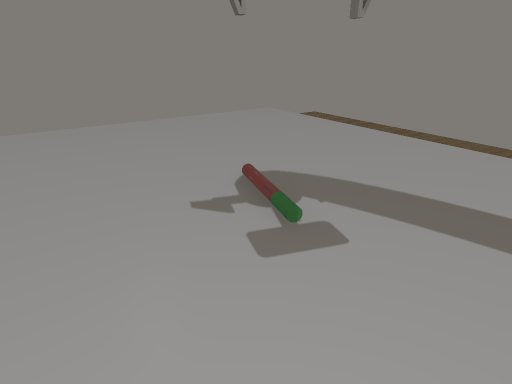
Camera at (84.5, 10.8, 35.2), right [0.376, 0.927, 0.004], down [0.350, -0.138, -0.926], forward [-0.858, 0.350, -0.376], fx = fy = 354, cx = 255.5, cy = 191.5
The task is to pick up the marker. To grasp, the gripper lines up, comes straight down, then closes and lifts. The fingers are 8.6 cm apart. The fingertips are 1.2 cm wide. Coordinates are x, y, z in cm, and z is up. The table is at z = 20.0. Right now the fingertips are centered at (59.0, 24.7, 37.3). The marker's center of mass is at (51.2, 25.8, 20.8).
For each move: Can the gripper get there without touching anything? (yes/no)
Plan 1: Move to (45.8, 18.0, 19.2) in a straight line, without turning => no
